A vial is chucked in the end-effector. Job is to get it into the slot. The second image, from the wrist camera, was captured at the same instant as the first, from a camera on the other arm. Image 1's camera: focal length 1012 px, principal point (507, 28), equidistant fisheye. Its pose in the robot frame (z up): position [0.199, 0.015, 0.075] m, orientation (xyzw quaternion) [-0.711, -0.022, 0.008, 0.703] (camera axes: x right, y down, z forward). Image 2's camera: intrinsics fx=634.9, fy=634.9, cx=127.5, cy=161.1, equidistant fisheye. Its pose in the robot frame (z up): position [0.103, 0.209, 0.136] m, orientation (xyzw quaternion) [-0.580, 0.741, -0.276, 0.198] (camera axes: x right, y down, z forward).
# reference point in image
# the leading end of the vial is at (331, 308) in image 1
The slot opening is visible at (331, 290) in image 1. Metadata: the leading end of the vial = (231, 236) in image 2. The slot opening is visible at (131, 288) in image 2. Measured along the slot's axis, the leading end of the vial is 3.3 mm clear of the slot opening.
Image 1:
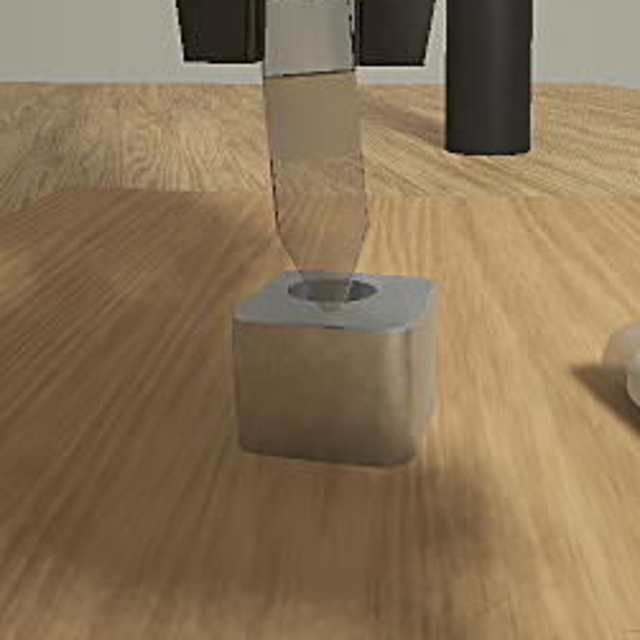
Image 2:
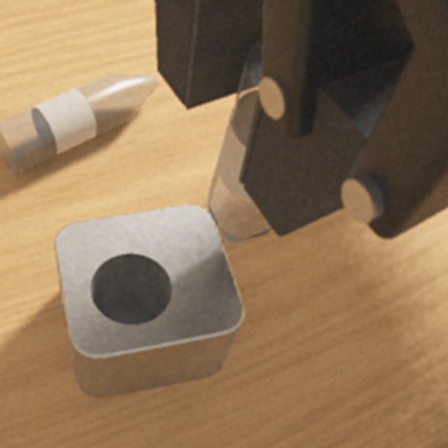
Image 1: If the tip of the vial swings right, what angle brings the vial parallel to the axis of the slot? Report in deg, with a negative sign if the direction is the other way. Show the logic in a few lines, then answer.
Tip at (331, 308)
30 mm back along its center line: (313, 122)
If it were straight, that would be at (331, 122)
The difference has a component of 18.2 px left
At about 6.42 px/mm, that's 18.2 / 6.42 = 2.8 mm
Its back end leans asin(2.8 / 30) = 5° that way, so its tip points right
So: -5
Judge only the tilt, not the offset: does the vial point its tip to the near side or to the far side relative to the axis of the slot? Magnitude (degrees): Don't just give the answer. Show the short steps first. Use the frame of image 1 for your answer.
If it were straight, the vial would be seen about 73° from end-on
It's seen about 74° from end-on
Its back end leans 74 - 73 = 1° to the far side, so its tip points to the near side
So: near side, 1°
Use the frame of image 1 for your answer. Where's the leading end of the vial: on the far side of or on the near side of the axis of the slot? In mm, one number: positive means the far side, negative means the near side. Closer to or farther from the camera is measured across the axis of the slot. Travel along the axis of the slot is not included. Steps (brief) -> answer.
Image 1: tip at (331, 308), slot at (331, 290)
Image 2: tip at (231, 236), slot at (131, 288)
Let g be the gap along the axis, d the offset away from image 1's camera, and s the offset to the right in image 1
s ≈ 0.0 mm
In image 1 it looks -3.0 mm out along the axis: 0.96 g + 0.27 d = -3.0
In image 2 it looks 19.8 mm across the axis (right is positive): -0.86 d - 0.5 s = 19.8
Solving: g = 3.4 mm, d = -23.0 mm
So: -23.0
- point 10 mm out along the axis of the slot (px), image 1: (331, 236)
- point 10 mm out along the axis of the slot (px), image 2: (133, 262)
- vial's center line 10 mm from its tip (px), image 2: (241, 211)
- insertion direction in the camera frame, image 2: [-0.03, 0.64, 0.77]
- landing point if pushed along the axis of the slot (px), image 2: (229, 244)
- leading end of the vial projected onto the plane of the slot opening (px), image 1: (332, 328)
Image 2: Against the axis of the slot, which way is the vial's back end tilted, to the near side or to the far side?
near side
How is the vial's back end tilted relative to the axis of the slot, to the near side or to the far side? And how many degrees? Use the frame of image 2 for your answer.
near side, 5°
